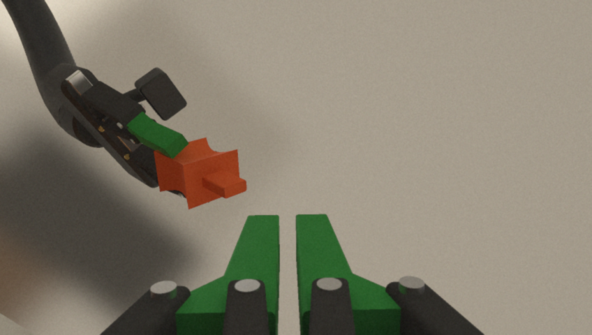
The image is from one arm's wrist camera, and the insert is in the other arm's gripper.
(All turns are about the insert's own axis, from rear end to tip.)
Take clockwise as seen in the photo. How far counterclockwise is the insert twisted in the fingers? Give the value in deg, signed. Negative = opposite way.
-30

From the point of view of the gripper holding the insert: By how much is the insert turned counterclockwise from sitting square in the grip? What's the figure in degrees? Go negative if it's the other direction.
+30
